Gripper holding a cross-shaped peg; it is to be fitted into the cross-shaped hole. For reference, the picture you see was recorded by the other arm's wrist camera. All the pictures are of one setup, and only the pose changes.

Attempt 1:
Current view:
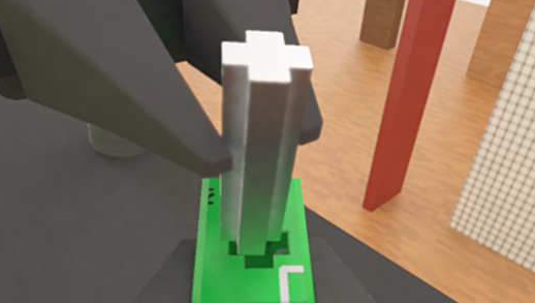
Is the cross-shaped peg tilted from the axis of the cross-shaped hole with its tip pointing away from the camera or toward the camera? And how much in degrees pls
away, 2 degrees
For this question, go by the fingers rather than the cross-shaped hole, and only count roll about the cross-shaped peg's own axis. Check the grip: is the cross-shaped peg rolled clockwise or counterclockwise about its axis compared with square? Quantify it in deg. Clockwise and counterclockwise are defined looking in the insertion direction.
clockwise, 28 degrees
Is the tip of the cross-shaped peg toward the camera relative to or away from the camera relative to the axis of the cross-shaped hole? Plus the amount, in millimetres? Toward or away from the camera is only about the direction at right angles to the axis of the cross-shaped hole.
toward, 0.8 mm
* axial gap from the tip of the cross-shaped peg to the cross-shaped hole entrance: 6.1 mm

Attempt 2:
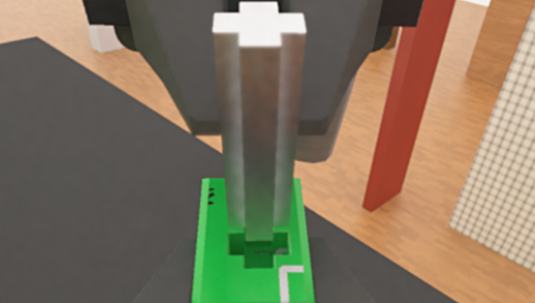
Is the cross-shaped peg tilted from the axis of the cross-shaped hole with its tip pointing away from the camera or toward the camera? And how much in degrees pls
0 degrees
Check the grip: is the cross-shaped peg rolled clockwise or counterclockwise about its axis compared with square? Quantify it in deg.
0 degrees
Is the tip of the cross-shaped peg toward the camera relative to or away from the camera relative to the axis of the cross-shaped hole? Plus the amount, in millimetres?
0.0 mm
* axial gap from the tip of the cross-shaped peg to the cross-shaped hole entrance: 10.4 mm

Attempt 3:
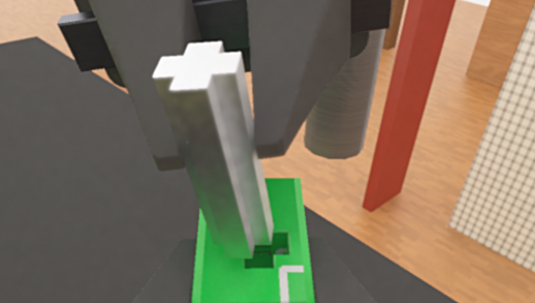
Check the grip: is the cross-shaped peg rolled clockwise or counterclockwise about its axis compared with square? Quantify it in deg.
clockwise, 8 degrees
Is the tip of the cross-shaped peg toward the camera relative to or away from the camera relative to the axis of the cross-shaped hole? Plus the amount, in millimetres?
away, 0.2 mm
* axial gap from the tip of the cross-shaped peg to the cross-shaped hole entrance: 3.1 mm

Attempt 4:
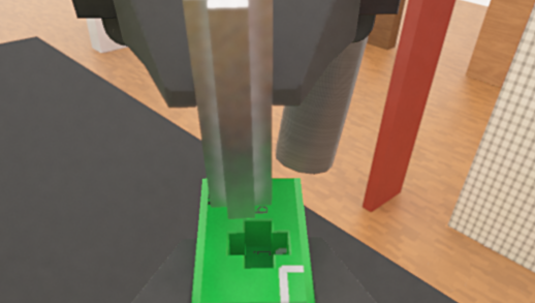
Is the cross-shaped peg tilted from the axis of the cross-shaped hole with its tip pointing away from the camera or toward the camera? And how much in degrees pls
toward, 3 degrees
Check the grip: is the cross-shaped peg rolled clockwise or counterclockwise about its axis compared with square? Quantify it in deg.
counterclockwise, 1 degree
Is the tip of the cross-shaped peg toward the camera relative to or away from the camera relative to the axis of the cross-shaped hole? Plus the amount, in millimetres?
away, 4.5 mm
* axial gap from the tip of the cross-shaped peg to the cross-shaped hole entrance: 13.0 mm

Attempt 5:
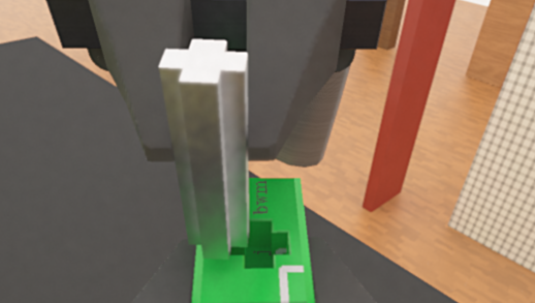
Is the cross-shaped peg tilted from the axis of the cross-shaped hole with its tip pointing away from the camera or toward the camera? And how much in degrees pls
toward, 2 degrees
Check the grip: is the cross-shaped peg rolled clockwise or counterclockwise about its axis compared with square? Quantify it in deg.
clockwise, 4 degrees
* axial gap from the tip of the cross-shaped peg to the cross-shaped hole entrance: 2.9 mm

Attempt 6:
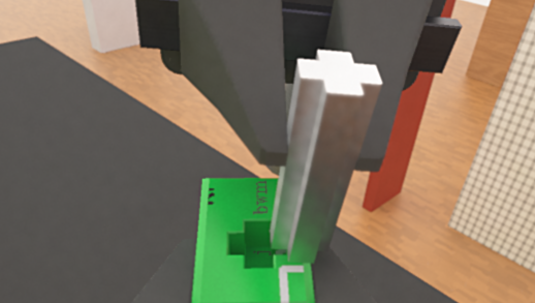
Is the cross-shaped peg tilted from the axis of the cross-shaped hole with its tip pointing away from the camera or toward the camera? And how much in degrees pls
toward, 2 degrees
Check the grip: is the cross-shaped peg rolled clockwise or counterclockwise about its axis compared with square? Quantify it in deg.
0 degrees
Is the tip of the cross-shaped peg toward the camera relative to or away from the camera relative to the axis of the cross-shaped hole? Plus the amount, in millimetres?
away, 0.8 mm
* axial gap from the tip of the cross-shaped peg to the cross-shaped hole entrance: 0.9 mm

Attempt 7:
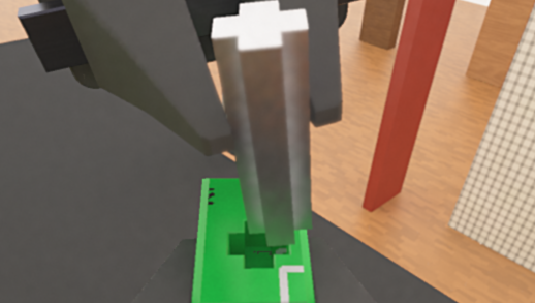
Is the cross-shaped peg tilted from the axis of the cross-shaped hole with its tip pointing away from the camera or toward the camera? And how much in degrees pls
away, 1 degree
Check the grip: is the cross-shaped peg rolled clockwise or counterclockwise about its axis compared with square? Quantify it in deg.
clockwise, 15 degrees
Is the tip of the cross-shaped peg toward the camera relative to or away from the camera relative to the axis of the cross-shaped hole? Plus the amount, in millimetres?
toward, 2.5 mm
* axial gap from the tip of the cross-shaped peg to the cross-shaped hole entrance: 11.9 mm

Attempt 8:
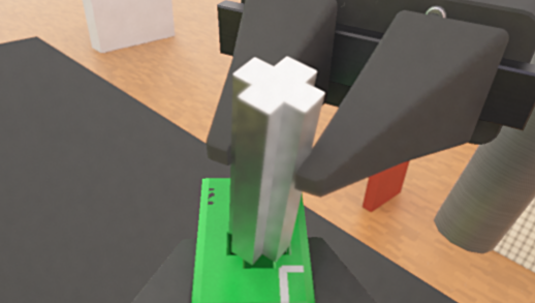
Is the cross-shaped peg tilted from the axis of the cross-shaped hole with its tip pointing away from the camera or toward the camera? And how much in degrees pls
away, 5 degrees
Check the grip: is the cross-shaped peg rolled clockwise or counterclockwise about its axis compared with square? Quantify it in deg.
clockwise, 6 degrees
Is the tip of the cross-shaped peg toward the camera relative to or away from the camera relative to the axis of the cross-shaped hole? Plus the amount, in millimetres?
toward, 0.4 mm
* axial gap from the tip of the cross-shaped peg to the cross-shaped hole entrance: 2.1 mm
